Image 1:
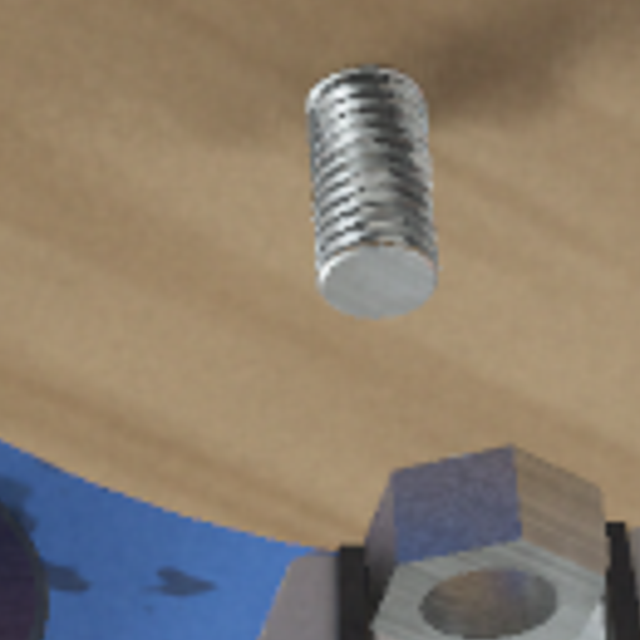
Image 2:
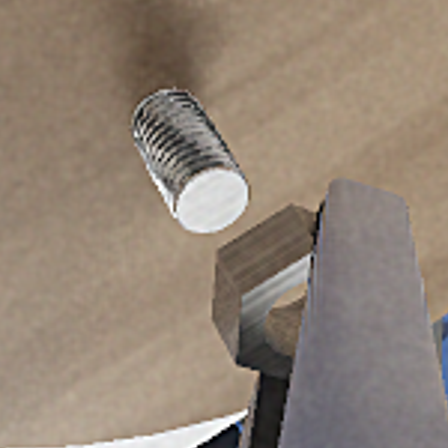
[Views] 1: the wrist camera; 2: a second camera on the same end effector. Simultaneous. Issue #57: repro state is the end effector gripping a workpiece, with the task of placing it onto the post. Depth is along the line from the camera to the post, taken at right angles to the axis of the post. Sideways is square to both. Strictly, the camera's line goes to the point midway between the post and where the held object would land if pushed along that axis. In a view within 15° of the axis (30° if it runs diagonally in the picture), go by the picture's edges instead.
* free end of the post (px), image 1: [378, 284]
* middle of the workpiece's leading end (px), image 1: [481, 507]
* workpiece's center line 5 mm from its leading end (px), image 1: [489, 603]
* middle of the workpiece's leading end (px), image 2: [282, 269]
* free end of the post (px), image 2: [212, 201]
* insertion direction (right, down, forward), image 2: [-0.39, -0.52, 0.76]
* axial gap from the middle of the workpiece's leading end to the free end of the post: 14 mm
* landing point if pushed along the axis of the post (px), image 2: [214, 155]
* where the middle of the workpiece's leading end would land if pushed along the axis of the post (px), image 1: [460, 264]
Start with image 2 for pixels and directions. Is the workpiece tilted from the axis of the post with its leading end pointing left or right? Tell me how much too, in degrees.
0°
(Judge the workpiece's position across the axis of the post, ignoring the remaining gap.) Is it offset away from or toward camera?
Toward
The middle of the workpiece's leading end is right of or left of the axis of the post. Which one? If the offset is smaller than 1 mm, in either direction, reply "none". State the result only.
right
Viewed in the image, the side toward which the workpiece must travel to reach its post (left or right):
Left
